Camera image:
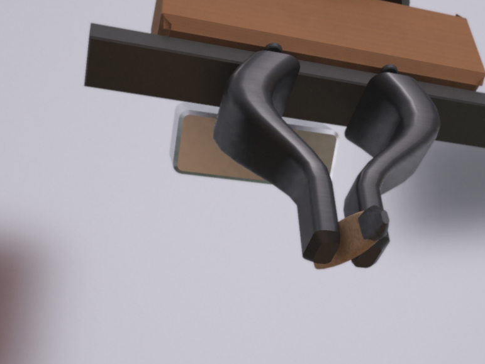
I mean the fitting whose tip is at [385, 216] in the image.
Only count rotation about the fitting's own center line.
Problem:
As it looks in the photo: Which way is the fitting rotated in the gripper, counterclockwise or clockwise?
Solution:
Counterclockwise

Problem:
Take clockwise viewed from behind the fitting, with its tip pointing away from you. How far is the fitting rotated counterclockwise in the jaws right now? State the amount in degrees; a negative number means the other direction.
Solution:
-18

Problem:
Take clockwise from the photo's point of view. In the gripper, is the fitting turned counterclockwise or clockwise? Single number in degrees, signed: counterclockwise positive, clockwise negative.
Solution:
18
